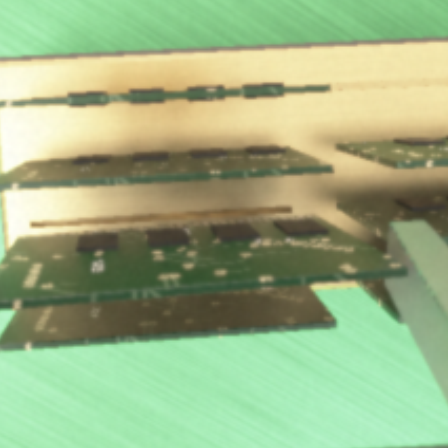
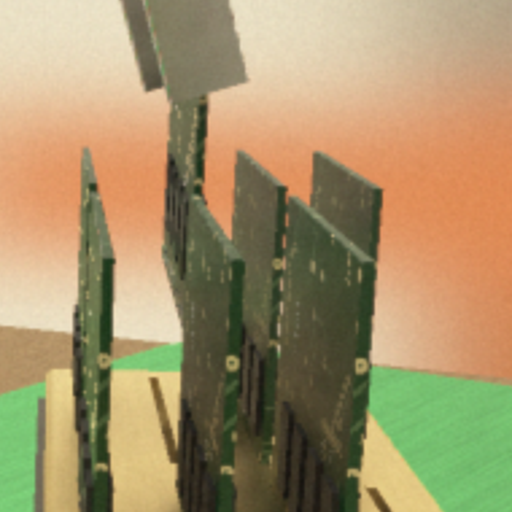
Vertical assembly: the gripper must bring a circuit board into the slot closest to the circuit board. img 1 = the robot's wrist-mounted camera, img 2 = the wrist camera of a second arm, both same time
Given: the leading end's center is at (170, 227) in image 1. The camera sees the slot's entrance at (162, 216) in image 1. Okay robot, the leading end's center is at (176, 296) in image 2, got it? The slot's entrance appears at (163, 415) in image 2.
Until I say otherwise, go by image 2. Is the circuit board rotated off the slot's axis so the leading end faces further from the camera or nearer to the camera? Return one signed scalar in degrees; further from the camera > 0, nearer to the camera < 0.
3.6
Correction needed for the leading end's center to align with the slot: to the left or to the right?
Left
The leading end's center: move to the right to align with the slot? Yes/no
No
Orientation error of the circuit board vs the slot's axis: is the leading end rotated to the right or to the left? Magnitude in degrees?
Left, 0.5°
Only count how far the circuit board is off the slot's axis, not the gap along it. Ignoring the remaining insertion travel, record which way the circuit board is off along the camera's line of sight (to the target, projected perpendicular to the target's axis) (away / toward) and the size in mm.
Toward, 1.6 mm
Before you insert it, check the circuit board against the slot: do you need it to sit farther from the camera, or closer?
Farther
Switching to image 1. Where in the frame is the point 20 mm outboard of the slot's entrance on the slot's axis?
(162, 231)
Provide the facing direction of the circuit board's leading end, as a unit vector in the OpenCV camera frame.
[-0.13, -0.11, 0.99]
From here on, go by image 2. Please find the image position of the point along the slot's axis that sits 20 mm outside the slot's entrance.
(167, 313)
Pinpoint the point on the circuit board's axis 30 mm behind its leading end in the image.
(185, 135)
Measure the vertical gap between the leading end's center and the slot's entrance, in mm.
23.6 mm
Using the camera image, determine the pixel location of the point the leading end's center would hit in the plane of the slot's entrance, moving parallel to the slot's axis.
(171, 418)
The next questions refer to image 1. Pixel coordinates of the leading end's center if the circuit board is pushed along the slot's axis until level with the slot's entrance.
(168, 211)
